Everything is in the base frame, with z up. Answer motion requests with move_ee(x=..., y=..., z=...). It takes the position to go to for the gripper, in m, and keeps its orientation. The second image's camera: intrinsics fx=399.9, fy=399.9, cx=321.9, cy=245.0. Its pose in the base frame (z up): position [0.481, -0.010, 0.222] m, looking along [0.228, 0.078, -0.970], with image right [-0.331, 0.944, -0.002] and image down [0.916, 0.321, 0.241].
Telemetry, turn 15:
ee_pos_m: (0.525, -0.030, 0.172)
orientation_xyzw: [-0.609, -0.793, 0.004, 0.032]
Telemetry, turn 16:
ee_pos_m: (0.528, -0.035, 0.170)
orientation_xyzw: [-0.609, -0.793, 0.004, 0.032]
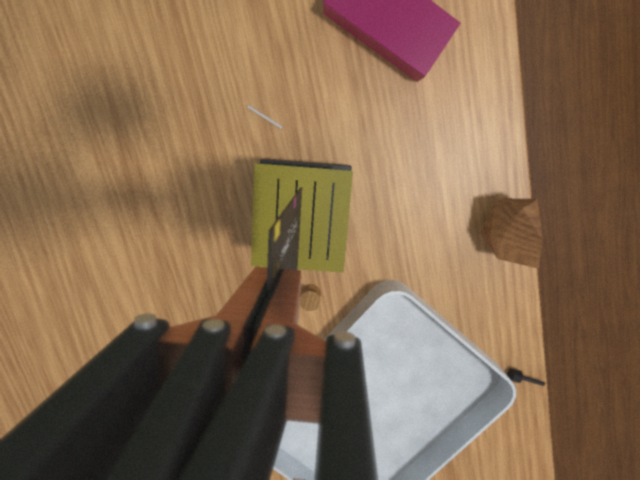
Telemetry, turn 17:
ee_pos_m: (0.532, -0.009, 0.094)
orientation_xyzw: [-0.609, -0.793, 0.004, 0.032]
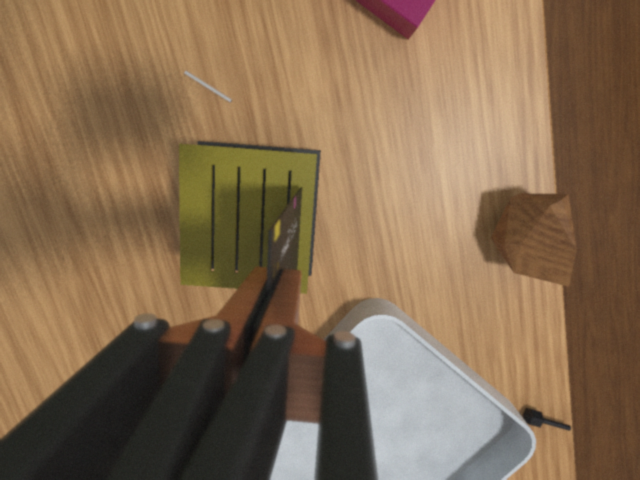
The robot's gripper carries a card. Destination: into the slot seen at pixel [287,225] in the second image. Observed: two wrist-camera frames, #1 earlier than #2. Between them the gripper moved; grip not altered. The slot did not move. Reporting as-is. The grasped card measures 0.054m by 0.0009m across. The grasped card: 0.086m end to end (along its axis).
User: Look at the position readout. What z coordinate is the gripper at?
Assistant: 0.094
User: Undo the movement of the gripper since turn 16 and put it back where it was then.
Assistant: move_ee(x=0.528, y=-0.035, z=0.170)
